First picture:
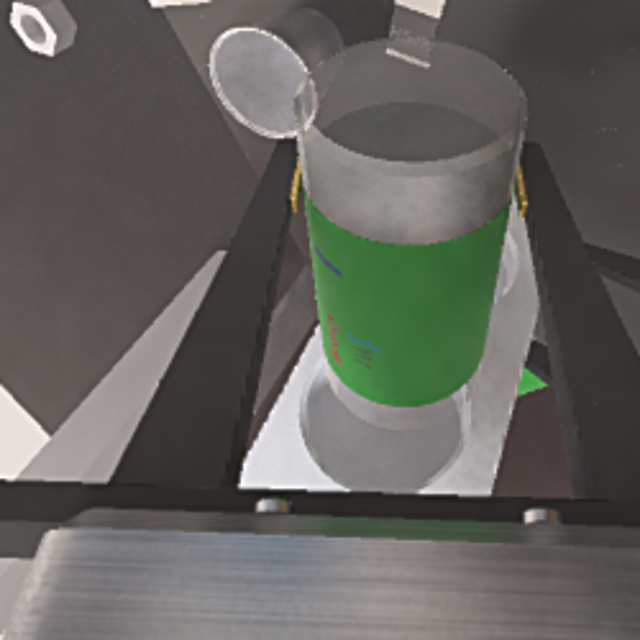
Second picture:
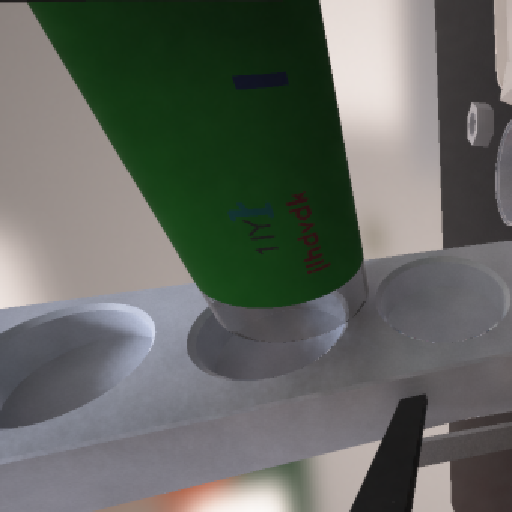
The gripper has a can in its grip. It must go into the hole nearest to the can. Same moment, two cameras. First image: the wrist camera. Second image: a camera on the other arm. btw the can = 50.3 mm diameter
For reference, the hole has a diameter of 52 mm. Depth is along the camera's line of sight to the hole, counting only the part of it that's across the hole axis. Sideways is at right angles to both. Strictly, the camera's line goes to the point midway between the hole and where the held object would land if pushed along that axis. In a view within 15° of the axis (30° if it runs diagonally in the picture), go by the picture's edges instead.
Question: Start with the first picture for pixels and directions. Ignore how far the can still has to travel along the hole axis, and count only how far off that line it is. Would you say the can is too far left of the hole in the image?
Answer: No
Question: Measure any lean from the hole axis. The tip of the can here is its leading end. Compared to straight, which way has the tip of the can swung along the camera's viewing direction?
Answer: Toward the camera
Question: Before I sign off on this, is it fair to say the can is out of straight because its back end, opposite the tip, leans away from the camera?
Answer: Yes
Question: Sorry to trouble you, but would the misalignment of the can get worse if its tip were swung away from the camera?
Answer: No
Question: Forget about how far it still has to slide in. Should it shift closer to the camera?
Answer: Yes
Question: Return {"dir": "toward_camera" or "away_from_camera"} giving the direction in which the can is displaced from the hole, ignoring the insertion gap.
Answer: {"dir": "away_from_camera"}
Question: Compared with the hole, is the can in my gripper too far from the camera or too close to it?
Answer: It's too far from the camera.
